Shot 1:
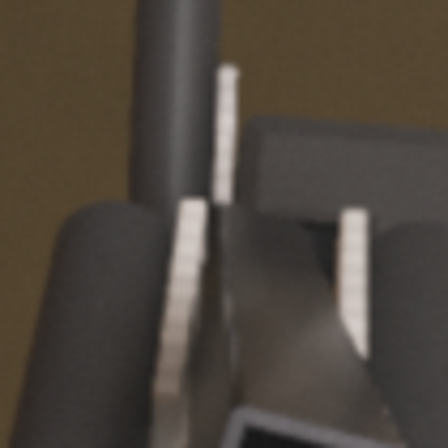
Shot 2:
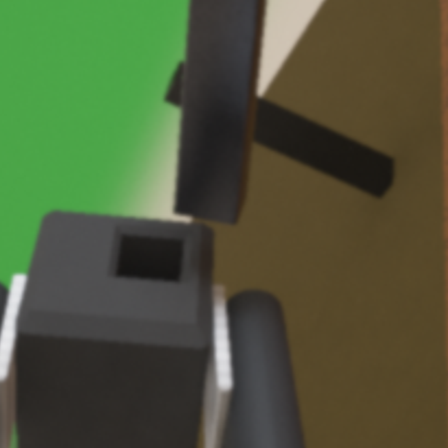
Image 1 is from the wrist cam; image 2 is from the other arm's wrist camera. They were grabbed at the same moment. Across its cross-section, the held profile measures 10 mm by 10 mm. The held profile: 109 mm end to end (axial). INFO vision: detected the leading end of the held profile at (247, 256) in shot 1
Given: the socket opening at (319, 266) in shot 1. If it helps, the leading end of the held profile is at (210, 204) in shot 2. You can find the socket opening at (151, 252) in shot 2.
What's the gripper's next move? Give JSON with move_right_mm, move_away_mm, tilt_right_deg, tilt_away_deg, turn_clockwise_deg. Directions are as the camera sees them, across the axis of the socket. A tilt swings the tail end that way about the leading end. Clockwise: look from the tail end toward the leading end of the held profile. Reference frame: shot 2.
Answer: {"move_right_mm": -8.6, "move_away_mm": -0.1, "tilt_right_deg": 1, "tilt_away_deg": -10, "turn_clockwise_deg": -11}

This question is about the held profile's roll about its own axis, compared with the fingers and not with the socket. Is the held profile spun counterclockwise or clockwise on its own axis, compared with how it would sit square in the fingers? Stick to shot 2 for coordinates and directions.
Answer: clockwise

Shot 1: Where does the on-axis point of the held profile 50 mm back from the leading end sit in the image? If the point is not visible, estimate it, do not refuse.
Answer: (262, 333)

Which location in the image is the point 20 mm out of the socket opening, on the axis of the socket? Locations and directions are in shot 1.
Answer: (332, 258)

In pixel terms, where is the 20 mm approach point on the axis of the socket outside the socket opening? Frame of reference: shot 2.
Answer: (158, 151)

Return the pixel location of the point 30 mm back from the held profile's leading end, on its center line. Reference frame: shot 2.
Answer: (227, 20)

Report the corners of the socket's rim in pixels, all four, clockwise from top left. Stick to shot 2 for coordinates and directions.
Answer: (122, 228), (184, 234), (181, 277), (115, 272)

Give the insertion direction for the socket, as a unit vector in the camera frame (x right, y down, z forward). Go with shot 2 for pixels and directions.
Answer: [-0.09, 0.85, 0.52]

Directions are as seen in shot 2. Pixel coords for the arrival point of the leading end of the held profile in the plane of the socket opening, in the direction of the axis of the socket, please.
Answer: (204, 257)

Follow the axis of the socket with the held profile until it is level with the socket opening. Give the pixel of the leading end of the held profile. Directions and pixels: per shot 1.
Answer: (244, 261)

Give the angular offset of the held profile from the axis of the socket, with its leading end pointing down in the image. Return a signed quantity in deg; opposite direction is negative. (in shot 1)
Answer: -10
